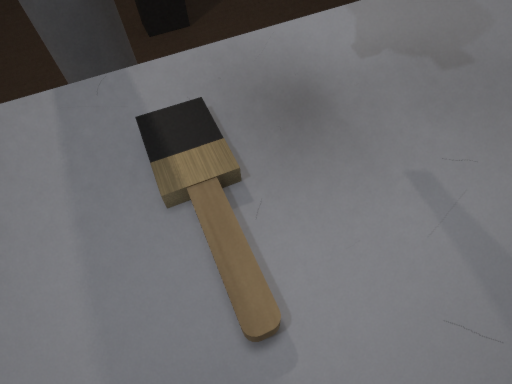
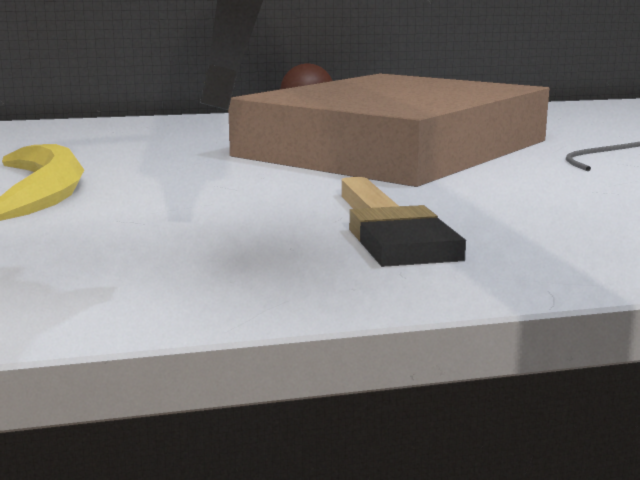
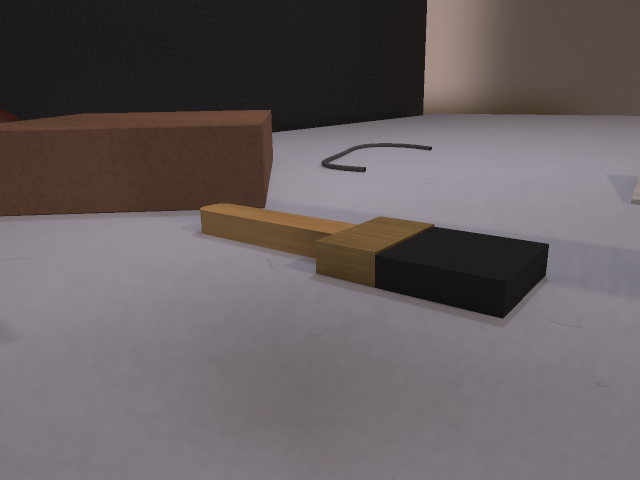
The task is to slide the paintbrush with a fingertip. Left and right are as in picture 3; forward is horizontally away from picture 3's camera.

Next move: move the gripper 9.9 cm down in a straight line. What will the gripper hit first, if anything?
The table
